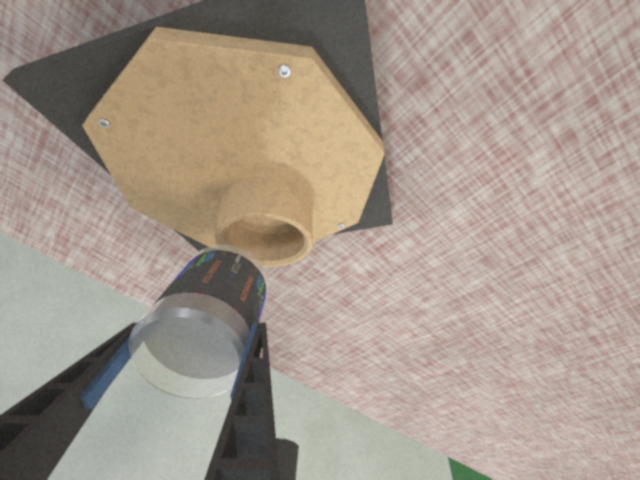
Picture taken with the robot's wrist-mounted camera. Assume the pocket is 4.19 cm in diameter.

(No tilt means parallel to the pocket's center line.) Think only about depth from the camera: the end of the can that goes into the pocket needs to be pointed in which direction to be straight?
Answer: Toward the camera
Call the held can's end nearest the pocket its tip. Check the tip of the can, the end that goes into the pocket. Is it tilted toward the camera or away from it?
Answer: Away from it
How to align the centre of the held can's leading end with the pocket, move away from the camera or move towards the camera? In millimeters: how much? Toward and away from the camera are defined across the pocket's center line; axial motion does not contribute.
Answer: towards, 6.9 mm
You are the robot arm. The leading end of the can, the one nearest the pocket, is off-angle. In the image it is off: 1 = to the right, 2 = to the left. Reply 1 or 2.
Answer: 1
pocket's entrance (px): (264, 243)
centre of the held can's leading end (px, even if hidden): (228, 279)
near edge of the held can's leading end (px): (235, 248)
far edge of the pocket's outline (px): (260, 263)
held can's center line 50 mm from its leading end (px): (189, 353)
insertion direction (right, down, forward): [-0.02, -0.83, 0.55]
